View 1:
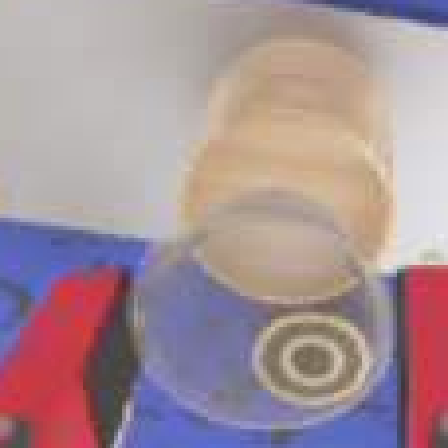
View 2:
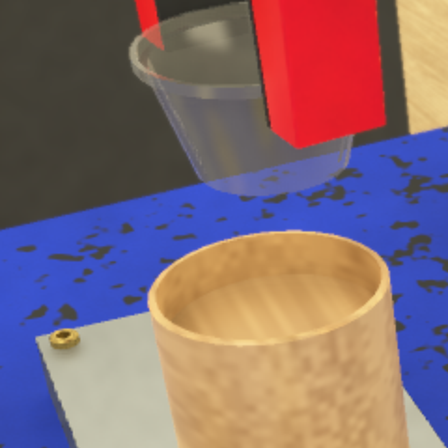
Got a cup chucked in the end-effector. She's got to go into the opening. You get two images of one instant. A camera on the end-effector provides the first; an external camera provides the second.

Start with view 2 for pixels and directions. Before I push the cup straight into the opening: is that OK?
Yes. It's lined up and straight, so push it straight in.
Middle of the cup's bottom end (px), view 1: (275, 255)
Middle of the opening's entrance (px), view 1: (286, 214)
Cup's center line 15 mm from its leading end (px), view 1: (267, 304)
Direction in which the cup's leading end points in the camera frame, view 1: [-0.03, -0.58, 0.81]
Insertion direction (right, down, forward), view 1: [-0.03, -0.58, 0.81]
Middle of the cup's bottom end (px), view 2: (273, 163)
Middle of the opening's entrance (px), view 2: (270, 283)
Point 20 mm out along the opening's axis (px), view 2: (253, 182)
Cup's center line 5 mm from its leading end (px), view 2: (269, 136)
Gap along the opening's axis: 22 mm
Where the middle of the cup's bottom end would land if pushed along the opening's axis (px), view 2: (291, 276)
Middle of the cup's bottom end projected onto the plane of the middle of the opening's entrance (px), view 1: (285, 195)

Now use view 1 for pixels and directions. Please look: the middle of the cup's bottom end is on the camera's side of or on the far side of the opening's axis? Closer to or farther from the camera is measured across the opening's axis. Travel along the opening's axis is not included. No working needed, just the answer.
Camera's side

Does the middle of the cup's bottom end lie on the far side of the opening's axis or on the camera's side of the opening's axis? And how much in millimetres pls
4 mm to the camera's side
